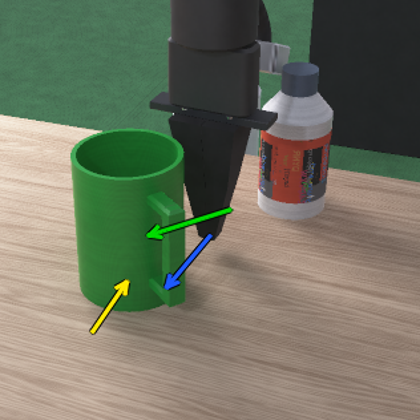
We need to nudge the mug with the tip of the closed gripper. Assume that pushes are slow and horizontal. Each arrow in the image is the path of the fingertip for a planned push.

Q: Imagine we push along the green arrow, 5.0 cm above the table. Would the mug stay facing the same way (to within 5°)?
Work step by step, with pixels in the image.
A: The push goes from [230, 209] to [149, 235].
In the image, it goes mostly left.
The center of mass is at [133, 231]. Projected to the push's height, it's at [133, 225].
The push's line passes below the center of mass.
Pushing left, below the center of mass, turns it clockwise.
Answer: No
